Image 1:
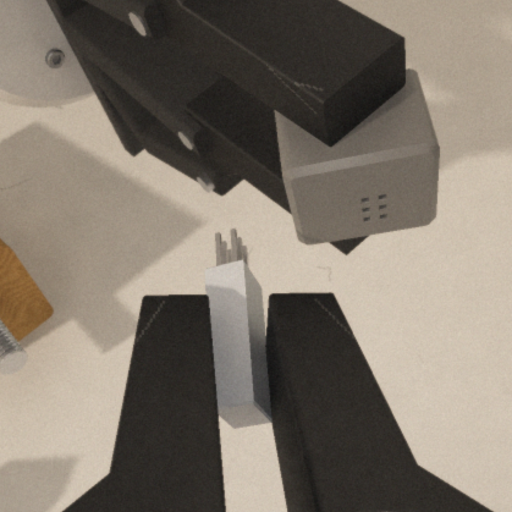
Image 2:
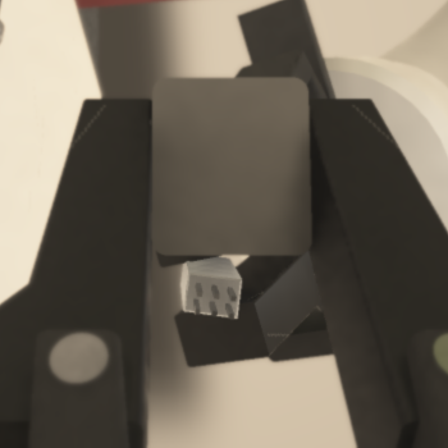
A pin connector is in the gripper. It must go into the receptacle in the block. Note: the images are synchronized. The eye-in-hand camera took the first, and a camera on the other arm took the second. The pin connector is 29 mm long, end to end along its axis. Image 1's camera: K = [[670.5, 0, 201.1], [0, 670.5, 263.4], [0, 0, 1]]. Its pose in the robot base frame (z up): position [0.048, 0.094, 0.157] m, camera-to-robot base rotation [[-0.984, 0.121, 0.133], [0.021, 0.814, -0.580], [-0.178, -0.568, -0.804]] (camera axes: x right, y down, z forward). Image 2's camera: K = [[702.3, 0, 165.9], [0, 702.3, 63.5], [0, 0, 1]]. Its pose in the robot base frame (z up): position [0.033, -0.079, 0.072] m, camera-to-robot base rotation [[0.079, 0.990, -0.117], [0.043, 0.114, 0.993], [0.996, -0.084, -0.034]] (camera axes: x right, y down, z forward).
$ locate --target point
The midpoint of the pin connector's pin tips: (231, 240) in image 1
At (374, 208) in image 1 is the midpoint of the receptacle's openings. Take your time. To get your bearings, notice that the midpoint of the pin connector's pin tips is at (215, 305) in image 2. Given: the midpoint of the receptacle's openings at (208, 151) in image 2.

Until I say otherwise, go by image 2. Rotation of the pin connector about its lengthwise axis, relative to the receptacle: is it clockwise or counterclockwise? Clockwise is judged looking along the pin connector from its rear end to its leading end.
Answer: counterclockwise
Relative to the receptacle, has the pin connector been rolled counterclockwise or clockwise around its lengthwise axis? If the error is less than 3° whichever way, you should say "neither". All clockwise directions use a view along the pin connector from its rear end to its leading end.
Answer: counterclockwise
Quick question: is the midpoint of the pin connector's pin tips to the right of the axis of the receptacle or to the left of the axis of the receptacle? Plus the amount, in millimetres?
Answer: right, 1 mm
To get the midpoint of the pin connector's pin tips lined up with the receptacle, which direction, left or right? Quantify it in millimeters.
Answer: left, 1 mm
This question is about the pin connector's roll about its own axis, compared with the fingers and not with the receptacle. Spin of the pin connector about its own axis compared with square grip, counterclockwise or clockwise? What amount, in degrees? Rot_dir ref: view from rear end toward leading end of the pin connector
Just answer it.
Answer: counterclockwise, 24°
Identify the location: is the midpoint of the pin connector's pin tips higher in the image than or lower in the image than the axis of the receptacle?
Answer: lower
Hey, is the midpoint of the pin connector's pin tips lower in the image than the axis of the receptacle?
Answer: yes
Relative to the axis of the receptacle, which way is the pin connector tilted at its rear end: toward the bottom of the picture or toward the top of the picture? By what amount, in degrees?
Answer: 0°
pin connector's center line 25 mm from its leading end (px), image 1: (241, 389)
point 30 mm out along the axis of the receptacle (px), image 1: (414, 391)
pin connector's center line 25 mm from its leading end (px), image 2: (206, 274)
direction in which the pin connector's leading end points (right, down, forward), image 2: [0.00, -0.12, -0.99]
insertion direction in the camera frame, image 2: [0.00, -0.12, -0.99]
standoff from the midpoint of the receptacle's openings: 2 mm
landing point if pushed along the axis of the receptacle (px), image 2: (216, 308)
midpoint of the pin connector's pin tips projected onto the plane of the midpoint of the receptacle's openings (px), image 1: (230, 230)
